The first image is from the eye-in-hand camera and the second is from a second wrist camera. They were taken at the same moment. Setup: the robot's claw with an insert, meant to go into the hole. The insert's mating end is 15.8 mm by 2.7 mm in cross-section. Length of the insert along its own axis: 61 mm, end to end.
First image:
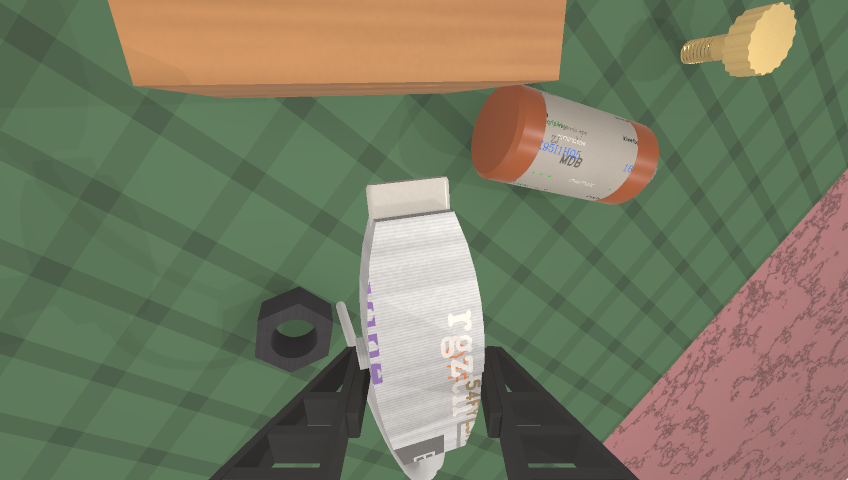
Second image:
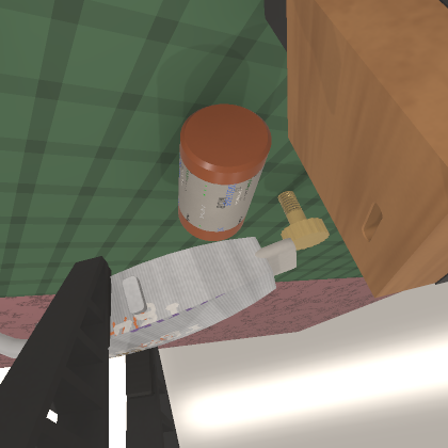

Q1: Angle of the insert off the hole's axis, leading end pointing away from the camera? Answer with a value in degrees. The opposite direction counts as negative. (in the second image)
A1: 0

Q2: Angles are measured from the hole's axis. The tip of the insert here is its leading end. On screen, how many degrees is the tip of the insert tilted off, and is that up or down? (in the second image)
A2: 5°, up

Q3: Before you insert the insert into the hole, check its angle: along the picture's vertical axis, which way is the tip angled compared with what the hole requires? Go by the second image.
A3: Up

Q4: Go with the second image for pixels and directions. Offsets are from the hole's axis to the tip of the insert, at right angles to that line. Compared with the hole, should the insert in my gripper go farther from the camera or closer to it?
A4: It should go closer to the camera.

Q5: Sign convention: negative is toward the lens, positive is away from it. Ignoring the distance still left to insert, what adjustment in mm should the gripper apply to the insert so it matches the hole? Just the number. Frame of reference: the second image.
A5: -1

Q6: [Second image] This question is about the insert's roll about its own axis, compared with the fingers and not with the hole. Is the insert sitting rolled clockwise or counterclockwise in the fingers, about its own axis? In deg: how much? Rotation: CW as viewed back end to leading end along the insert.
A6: clockwise, 17°
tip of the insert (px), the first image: (407, 180)
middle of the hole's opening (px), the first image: (393, 86)
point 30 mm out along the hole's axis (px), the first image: (402, 249)
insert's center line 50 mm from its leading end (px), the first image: (426, 402)
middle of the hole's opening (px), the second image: (371, 223)
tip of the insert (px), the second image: (293, 253)
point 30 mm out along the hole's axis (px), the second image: (228, 265)
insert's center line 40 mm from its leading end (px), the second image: (129, 316)
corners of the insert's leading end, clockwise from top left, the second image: (289, 236), (296, 247), (296, 267), (291, 258)
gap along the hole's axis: 16 mm
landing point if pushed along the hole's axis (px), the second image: (372, 230)
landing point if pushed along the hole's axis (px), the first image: (403, 85)
